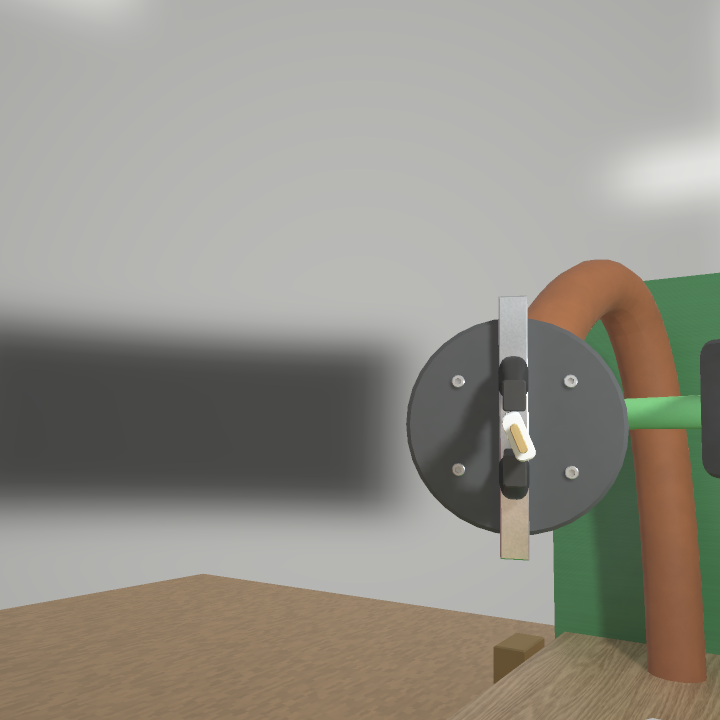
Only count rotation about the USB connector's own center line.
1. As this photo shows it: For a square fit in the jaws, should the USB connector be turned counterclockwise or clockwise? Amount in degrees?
Clockwise, 22°
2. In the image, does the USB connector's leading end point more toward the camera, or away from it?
Toward
